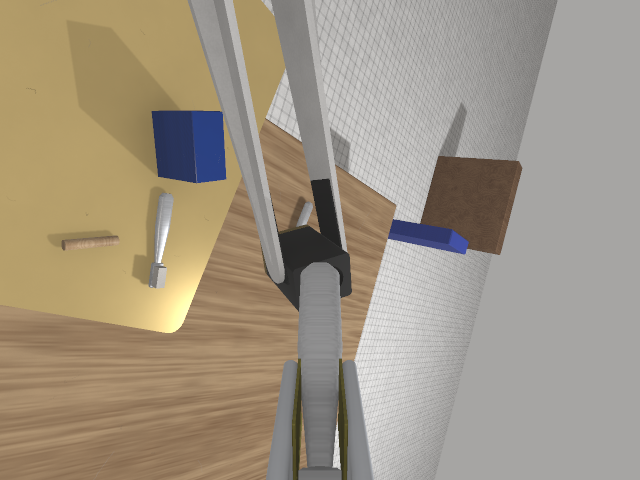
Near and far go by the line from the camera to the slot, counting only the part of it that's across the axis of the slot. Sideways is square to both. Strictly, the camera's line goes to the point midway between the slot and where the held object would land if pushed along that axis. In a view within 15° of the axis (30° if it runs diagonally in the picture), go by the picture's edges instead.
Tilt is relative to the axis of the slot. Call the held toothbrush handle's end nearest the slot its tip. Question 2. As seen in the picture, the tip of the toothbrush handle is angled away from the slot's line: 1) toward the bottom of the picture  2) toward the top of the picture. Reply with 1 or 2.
2
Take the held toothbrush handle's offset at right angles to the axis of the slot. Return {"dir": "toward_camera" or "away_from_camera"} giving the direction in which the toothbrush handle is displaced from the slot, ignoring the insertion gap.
{"dir": "toward_camera"}
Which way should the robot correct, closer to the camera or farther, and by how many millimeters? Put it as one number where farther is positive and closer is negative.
+9.1 mm
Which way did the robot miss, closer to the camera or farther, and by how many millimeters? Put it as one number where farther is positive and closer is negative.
-9.1 mm
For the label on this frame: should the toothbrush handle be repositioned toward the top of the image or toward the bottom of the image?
Bottom
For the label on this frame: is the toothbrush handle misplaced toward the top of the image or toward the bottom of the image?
Top
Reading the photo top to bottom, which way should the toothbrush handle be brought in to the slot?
Toward the bottom
